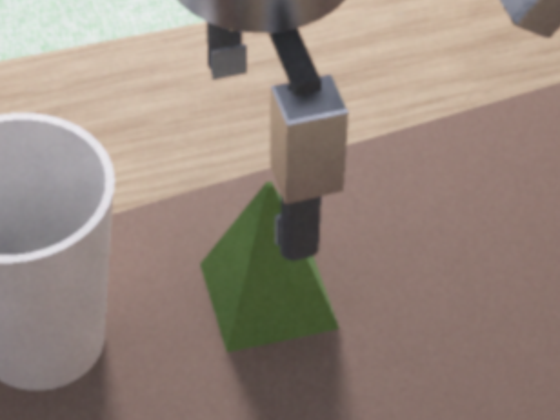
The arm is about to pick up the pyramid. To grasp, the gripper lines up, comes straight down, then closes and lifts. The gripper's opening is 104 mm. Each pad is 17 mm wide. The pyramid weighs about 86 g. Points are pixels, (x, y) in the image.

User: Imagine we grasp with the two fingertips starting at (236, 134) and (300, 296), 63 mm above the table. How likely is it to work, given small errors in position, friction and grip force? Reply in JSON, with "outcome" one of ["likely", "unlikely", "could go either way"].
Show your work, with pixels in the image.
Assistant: Way in: clear.
The fingers overlap it by 19 mm from their tips.
Width at the pads: 15 mm
Once gripped, the pads press on it about 20° from head-on.
Weight: about 86 g
Center of mass: (268, 268), 0 mm horizontally from the middle of where it's gripped
The pads can hold that.
Answer: {"outcome": "likely"}
